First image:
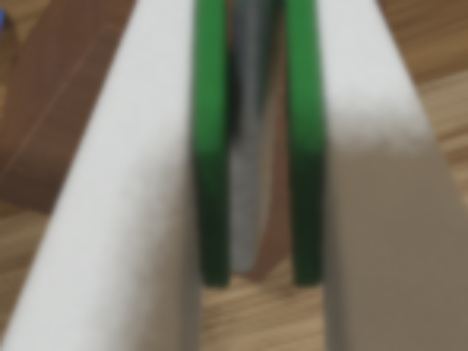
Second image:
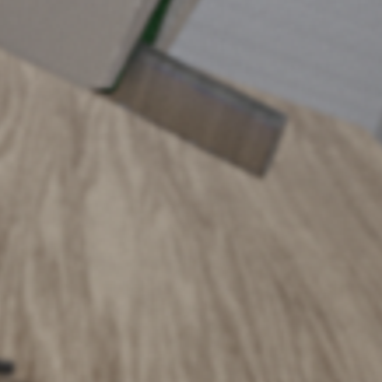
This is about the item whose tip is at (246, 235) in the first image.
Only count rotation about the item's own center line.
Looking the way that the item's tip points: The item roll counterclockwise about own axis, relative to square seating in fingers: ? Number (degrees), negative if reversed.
-15.5

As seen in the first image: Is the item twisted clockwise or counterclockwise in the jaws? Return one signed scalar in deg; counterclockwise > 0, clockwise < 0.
-15.5
